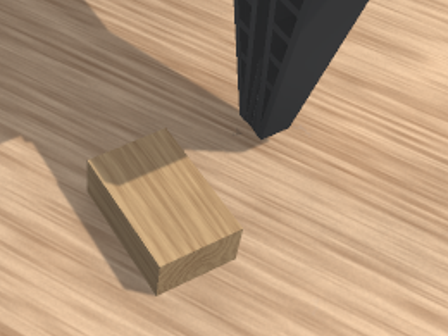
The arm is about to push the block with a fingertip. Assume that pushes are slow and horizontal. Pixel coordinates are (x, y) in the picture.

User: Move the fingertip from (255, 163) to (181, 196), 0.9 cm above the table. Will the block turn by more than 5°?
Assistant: No.
